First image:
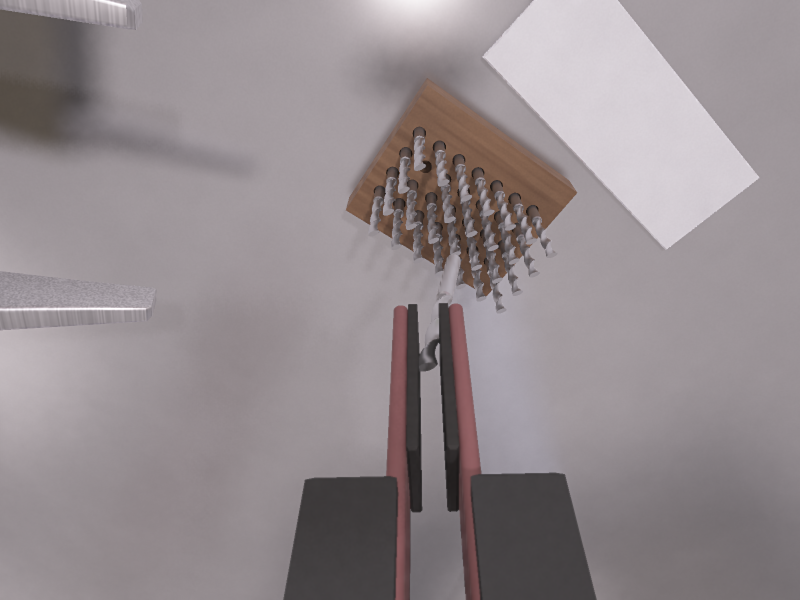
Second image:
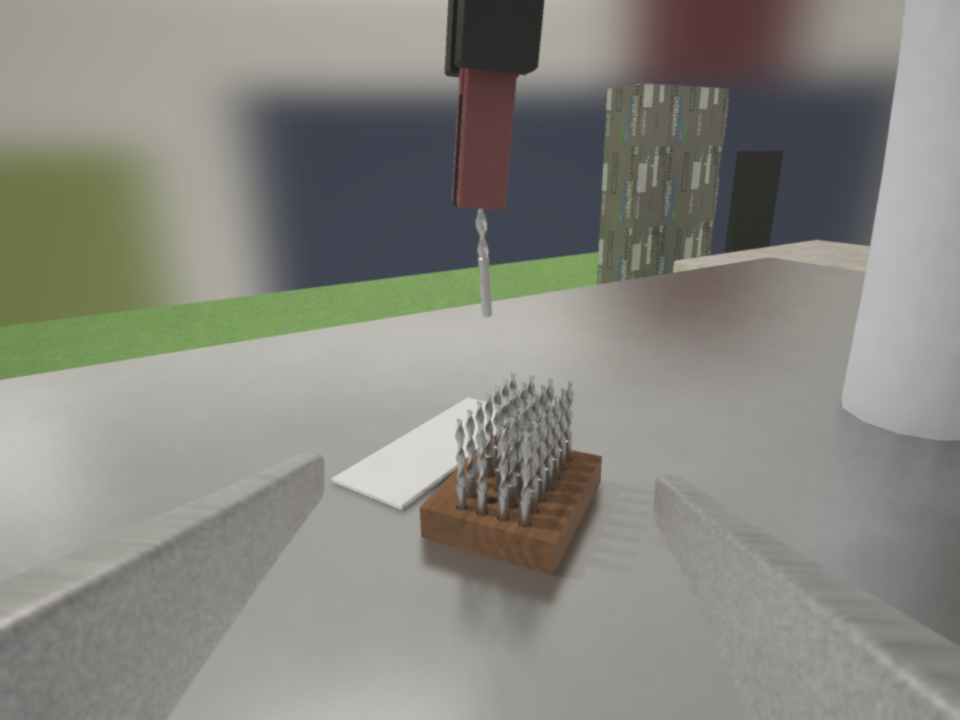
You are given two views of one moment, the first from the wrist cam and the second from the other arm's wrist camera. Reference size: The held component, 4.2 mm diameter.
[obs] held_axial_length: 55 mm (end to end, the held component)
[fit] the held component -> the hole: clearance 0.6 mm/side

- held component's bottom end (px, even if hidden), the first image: (453, 260)
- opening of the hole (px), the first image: (425, 166)
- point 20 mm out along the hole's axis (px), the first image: (426, 183)
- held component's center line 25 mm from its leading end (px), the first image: (443, 299)
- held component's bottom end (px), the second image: (487, 315)
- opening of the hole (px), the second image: (491, 500)
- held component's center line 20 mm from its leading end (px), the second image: (484, 268)
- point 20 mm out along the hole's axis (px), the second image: (491, 460)
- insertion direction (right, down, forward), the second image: [0.01, 0.94, 0.34]
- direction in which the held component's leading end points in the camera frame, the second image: [0.07, 0.87, 0.49]
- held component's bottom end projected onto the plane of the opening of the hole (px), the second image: (489, 492)
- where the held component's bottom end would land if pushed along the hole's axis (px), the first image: (442, 167)
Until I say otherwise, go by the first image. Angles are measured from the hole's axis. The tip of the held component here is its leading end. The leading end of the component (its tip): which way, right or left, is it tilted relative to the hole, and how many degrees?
Right, 9°
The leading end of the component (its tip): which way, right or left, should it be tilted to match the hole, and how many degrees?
Left, 9°
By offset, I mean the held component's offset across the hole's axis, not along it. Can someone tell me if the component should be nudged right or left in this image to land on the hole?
It should be nudged left.
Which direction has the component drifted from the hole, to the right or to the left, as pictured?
It has drifted to the right.
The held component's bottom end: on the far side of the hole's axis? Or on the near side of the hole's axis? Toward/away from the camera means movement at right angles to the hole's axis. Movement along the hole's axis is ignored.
far side
